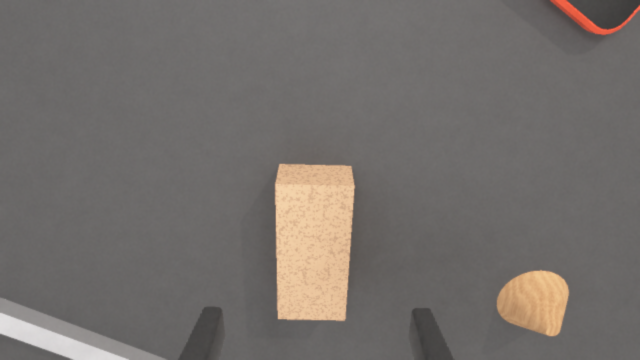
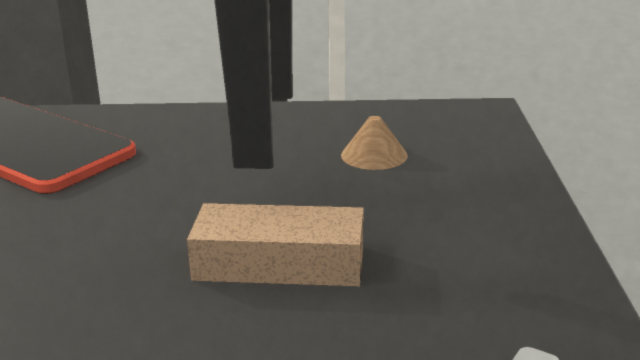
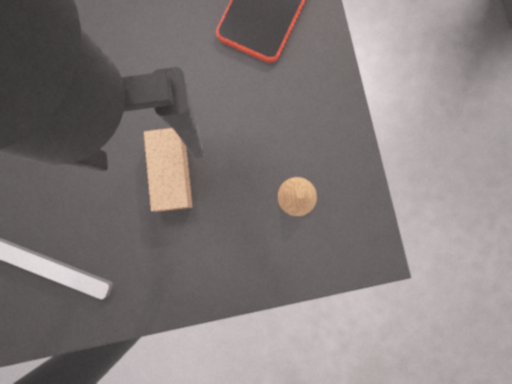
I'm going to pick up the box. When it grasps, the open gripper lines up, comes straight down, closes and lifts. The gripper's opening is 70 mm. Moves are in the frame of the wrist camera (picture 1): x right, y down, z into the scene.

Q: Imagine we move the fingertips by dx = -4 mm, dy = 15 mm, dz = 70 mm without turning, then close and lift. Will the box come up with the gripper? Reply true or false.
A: true

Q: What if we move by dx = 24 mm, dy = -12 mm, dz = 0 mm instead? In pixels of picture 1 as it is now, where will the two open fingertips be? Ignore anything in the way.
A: (288, 291) and (474, 292)
